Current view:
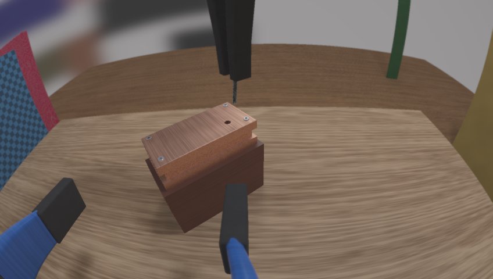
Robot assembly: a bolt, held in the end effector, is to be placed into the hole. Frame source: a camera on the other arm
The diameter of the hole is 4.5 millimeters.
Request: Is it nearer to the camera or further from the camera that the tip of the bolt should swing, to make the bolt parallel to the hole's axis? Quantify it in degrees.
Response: further, 4 degrees
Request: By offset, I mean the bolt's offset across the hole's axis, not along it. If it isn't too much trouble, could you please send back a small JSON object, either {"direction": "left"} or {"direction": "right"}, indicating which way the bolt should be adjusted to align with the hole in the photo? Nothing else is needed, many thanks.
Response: {"direction": "left"}
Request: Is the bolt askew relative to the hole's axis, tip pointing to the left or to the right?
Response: left
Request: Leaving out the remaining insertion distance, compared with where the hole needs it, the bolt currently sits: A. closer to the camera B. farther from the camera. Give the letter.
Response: B
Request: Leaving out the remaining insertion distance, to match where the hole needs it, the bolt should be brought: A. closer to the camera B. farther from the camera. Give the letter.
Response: A
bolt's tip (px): (234, 103)
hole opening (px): (227, 122)
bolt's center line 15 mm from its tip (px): (235, 83)
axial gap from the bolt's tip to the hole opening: 12.1 mm
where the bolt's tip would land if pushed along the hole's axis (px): (235, 117)
